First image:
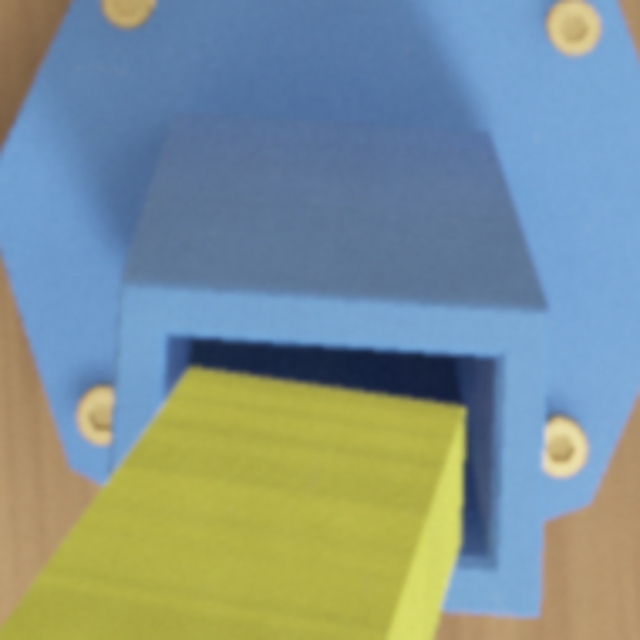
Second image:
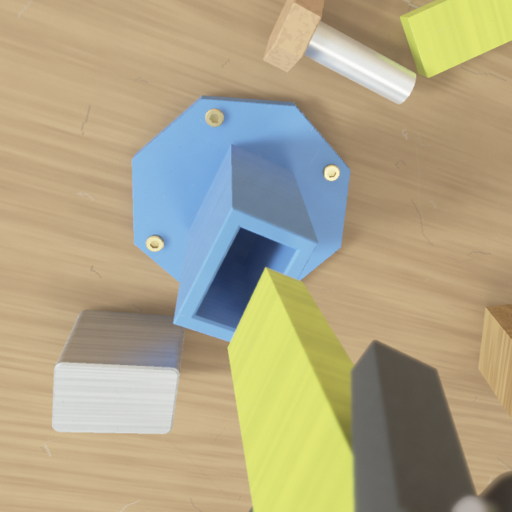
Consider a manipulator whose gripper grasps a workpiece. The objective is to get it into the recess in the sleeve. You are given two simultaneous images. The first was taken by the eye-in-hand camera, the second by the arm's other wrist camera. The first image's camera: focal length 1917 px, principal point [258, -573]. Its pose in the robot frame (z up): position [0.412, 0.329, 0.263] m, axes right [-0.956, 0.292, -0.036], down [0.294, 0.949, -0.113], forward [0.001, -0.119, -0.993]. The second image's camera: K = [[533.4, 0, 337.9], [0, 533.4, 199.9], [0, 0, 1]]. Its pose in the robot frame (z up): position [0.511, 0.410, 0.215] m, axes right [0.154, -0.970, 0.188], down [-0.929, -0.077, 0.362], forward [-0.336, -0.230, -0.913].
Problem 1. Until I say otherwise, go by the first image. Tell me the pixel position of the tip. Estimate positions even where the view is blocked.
[322, 452]
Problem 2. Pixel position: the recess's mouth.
[326, 448]
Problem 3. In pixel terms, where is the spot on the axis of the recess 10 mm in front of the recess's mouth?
[326, 496]
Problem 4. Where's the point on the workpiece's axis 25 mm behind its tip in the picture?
[253, 594]
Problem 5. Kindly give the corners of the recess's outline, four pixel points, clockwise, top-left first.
[165, 336], [497, 359], [490, 561], [154, 537]
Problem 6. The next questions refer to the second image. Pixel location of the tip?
[265, 313]
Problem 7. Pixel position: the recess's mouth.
[245, 283]
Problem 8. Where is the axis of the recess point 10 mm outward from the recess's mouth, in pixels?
[246, 302]
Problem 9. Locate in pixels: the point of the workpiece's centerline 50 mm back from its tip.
[303, 422]
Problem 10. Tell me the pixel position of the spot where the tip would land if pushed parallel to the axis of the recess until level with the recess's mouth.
[262, 288]
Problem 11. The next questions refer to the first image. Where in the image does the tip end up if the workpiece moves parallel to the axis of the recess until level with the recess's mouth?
[322, 391]
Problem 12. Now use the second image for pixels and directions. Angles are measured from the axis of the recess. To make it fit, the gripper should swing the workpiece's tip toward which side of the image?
Right
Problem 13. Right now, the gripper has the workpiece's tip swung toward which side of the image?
Left
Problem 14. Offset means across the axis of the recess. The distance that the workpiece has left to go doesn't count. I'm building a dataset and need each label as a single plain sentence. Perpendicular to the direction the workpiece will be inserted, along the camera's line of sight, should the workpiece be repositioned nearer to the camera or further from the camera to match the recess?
It should be repositioned nearer to the camera.
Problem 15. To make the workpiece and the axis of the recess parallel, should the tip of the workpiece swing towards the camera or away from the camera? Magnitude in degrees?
towards, 10.1 deg
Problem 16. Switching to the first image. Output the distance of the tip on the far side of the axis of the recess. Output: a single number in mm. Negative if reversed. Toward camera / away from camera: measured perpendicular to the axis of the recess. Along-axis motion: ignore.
-4.9
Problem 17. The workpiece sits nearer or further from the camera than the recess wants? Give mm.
Nearer, 4.9 mm.
